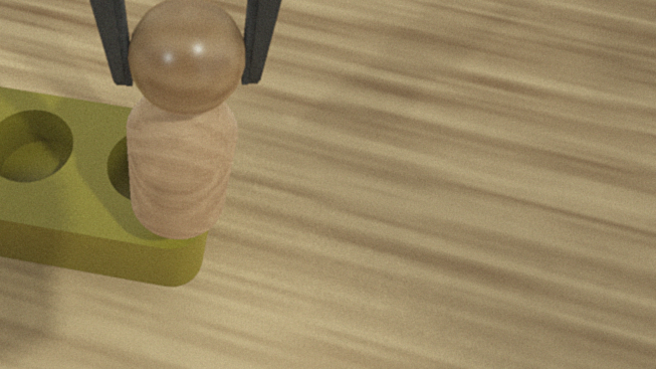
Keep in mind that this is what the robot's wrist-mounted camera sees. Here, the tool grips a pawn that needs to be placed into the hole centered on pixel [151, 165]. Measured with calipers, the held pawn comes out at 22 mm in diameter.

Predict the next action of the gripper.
Shift the pawn 6 mm to the left and 19 mm further from the camera. Then slide it straight in.
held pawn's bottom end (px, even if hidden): (177, 198)
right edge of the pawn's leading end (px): (222, 197)
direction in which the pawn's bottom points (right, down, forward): [-0.05, 0.51, 0.86]
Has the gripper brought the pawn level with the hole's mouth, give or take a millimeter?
no
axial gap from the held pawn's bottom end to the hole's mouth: 16 mm
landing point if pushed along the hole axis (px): (177, 227)
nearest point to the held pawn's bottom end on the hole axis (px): (148, 132)
